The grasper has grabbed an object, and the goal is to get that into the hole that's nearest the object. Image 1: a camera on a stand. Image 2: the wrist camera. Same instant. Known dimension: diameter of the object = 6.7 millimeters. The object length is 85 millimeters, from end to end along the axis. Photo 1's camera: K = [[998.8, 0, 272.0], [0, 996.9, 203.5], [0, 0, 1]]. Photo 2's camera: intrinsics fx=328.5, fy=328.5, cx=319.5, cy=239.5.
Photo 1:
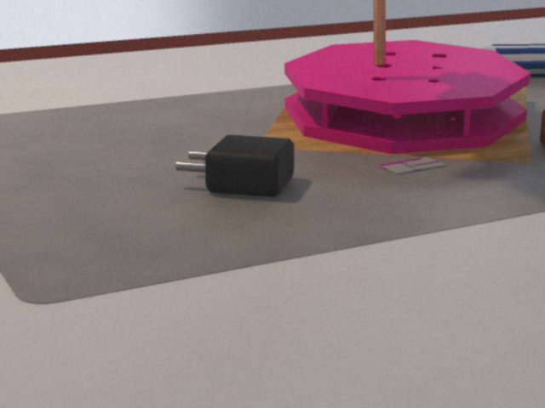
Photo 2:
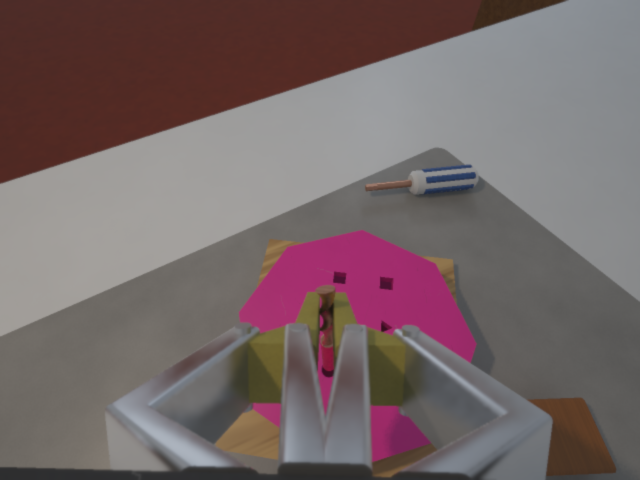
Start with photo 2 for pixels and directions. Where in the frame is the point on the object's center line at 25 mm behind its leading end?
(328, 349)
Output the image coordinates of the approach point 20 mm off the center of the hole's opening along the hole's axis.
(329, 361)
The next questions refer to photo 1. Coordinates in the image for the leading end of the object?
(379, 65)
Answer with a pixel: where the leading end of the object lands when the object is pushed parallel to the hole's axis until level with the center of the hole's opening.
(379, 78)
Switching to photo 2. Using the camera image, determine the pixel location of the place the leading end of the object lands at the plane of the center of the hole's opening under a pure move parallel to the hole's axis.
(328, 367)
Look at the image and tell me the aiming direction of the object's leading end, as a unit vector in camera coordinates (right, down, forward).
[0.04, 0.60, 0.80]
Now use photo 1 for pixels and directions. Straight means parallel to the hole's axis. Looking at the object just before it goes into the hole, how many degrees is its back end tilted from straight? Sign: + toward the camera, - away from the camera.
-4°
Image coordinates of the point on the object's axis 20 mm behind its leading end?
(379, 28)
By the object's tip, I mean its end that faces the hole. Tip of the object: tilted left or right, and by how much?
Right by 2°
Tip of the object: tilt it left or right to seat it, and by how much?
Left by 2°
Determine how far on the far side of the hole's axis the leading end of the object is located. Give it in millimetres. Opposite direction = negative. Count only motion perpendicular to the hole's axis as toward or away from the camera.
1.1
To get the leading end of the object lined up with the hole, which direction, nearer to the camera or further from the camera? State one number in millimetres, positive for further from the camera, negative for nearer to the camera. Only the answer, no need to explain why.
-1.1
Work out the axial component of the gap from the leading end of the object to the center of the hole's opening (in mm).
7.4 mm
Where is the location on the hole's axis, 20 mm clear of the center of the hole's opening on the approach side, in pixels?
(380, 43)
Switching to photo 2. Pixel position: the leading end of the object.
(329, 364)
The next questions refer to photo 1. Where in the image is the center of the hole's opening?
(379, 78)
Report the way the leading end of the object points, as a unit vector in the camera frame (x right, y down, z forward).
[0.03, 0.95, 0.31]
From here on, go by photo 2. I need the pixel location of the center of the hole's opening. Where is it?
(328, 369)
